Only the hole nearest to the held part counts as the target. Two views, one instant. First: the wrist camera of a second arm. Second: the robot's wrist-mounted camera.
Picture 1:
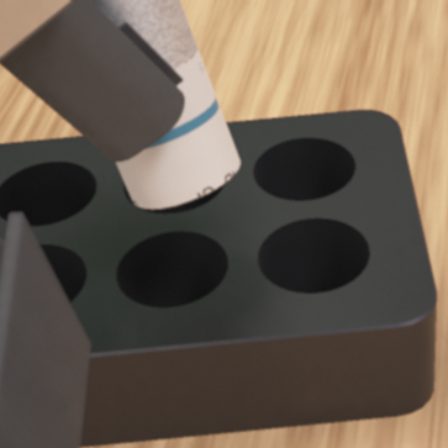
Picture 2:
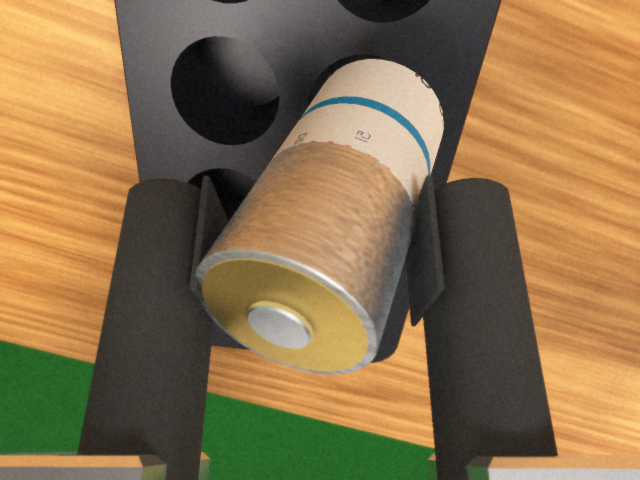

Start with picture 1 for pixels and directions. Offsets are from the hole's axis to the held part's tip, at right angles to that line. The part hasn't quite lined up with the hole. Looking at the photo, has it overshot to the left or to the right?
It has overshot to the right.

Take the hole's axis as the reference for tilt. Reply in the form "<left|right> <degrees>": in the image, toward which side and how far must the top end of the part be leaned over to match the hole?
right 10

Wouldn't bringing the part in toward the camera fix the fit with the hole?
No

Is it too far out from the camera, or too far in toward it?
Too far in toward the camera, 2.8 mm.

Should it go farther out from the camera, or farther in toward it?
Farther out from the camera, 2.8 mm.

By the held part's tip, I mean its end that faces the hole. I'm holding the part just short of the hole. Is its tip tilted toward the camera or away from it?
Toward the camera.

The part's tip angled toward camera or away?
toward

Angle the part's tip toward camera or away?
away
